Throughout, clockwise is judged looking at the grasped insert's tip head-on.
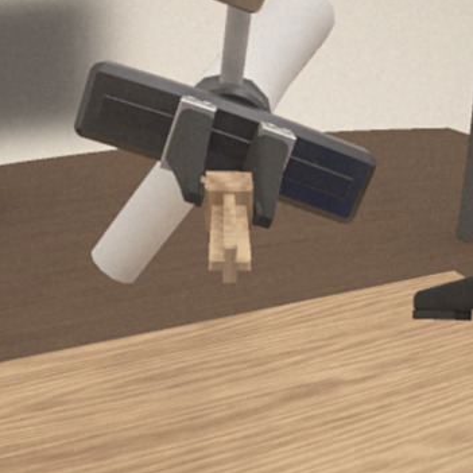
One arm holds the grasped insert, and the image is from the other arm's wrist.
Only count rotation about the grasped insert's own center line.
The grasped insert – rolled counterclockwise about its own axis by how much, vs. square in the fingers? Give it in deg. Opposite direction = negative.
19
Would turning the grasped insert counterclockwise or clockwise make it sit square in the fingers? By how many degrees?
clockwise, 19°
